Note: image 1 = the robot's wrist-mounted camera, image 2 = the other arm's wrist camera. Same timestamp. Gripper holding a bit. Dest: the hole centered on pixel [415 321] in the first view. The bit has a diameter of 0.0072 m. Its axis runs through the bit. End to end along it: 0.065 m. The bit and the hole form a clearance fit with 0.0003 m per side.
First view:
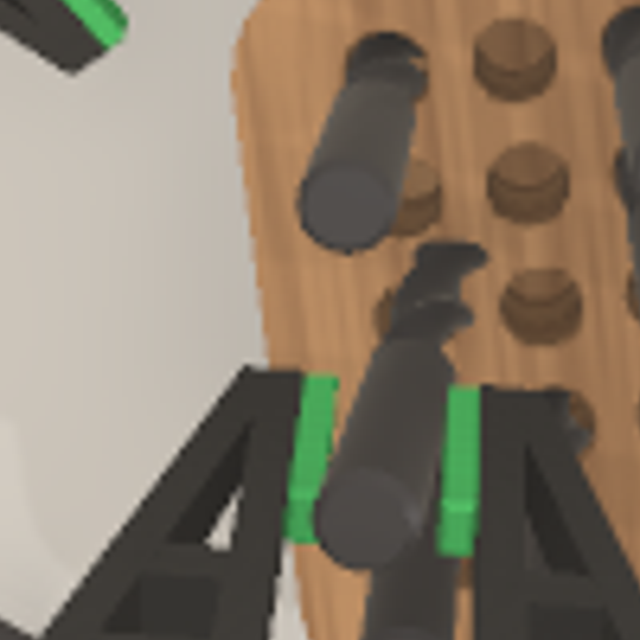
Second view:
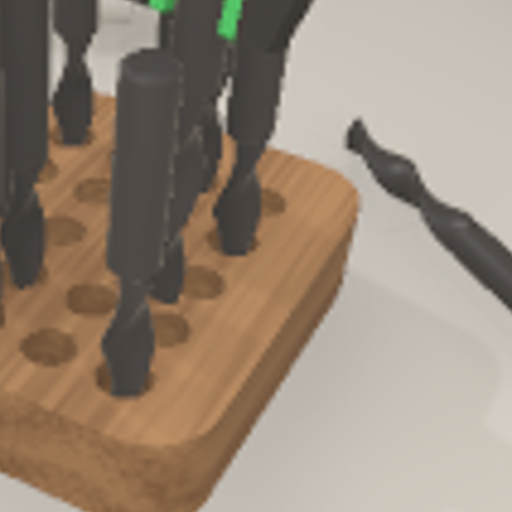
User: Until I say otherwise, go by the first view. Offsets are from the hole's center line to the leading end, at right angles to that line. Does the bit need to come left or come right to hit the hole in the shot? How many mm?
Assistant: Left, 2.6 mm
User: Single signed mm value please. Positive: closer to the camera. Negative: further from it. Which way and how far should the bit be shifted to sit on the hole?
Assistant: -6.9
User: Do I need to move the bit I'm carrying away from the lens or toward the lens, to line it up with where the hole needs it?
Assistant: I need to move it away from the lens.
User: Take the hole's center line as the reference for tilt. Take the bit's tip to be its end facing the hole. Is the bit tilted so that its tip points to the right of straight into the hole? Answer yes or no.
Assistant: yes
